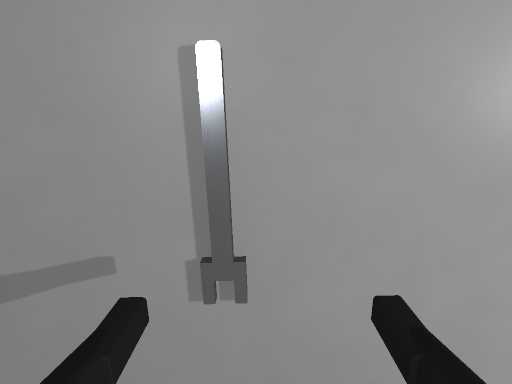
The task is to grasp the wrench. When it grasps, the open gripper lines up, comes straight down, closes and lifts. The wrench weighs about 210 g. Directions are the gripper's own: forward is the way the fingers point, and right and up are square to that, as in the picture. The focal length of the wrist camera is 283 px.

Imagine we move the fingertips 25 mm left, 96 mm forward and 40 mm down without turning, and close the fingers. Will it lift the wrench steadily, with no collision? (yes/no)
yes

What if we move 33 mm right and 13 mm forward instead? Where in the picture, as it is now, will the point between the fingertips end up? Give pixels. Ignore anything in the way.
(336, 288)
